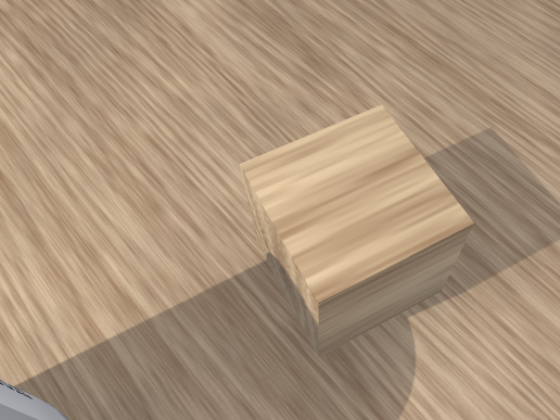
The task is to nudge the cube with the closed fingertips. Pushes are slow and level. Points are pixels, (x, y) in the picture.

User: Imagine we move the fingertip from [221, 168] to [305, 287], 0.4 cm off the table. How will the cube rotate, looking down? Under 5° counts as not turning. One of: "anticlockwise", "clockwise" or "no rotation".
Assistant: anticlockwise
